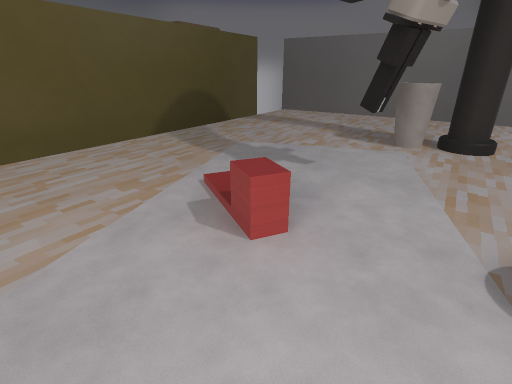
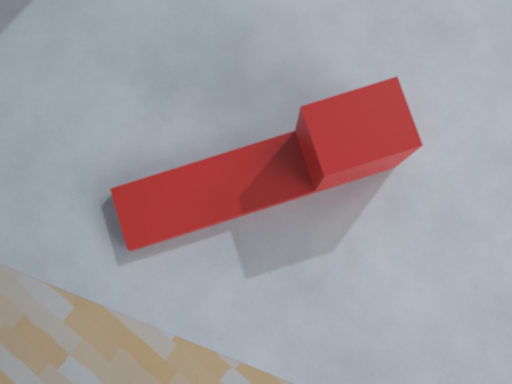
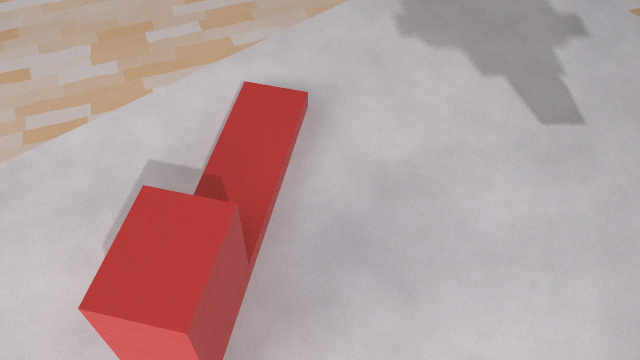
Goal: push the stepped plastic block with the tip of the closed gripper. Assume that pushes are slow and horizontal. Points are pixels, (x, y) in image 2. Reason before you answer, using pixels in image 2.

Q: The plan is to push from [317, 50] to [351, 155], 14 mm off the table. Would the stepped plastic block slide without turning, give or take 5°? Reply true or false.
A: Center of mass: [310, 155]
Looking along the push, its line passes 22 mm left of the center of mass.
Pushing on the left turns it clockwise.
Answer: false
